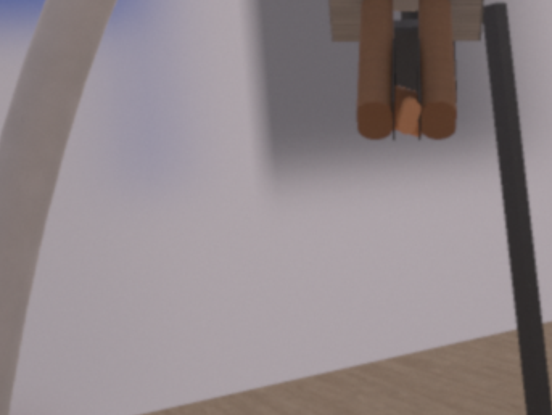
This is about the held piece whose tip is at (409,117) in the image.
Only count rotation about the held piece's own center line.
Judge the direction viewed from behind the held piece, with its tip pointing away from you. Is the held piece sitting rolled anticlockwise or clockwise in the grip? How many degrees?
18° anticlockwise

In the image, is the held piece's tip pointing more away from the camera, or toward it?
Toward
